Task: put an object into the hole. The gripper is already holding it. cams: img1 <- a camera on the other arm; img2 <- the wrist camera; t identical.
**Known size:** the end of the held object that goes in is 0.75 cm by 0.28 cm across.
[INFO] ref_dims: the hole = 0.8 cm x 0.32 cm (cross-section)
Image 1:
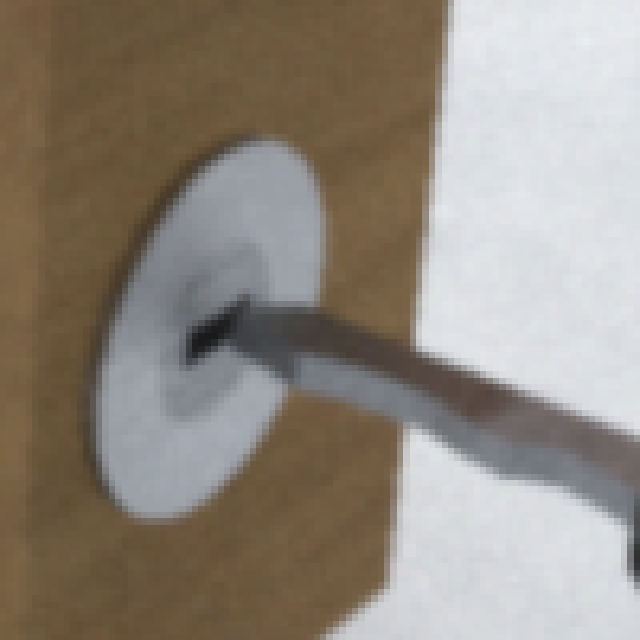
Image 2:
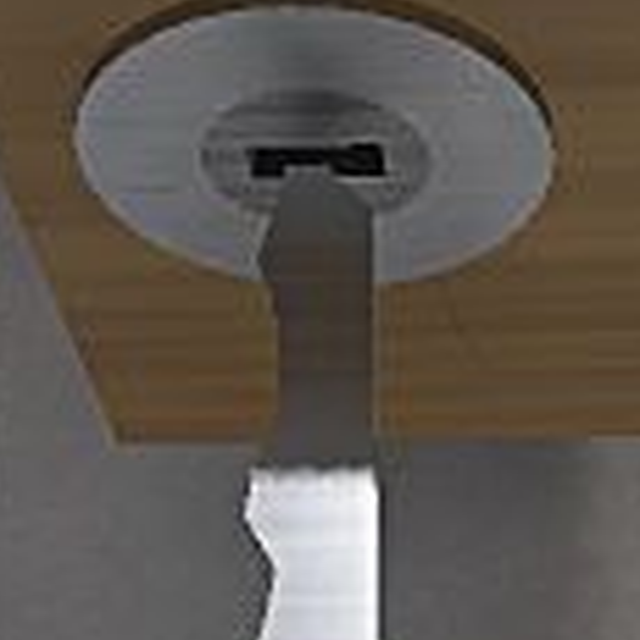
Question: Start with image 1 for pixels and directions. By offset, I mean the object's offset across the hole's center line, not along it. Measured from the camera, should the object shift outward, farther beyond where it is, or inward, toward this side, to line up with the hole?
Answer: Outward

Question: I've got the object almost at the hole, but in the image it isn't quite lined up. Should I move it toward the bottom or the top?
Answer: bottom

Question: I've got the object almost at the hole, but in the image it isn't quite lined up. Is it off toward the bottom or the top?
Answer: top

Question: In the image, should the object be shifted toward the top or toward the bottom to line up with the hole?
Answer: Toward the bottom

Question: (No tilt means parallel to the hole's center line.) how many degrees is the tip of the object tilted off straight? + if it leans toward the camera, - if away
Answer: +2°

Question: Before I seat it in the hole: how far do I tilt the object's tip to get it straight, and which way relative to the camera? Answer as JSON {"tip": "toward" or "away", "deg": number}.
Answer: {"tip": "away", "deg": 2}

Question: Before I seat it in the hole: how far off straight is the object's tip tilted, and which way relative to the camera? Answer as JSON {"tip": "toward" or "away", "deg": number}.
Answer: {"tip": "toward", "deg": 2}
